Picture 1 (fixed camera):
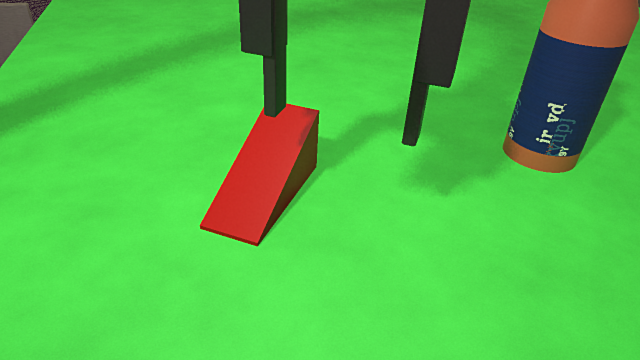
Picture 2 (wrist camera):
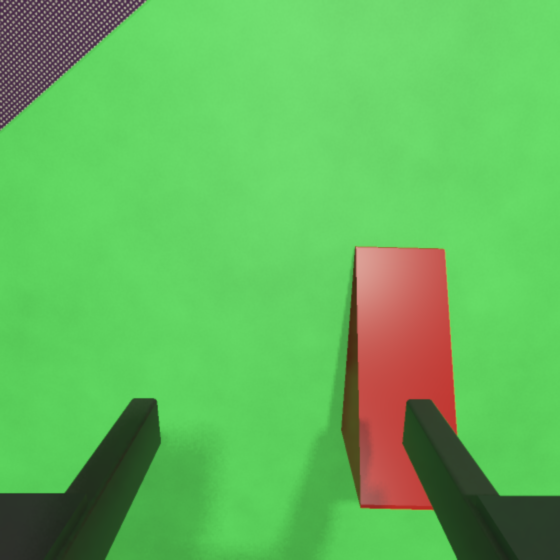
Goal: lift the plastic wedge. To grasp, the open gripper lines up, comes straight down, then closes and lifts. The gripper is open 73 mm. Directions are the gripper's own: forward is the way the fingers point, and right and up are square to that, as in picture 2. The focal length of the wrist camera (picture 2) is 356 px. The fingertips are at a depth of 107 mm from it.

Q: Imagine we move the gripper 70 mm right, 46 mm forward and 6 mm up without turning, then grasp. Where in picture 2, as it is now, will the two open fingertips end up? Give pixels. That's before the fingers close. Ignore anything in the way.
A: [361, 339] and [534, 340]

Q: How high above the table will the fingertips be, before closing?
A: 23 mm

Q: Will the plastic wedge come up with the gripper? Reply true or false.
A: false

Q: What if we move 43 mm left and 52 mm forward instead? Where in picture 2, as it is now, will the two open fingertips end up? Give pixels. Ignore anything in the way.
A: [103, 346] and [268, 346]

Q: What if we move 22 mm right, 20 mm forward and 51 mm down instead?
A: [244, 502] and [431, 503]
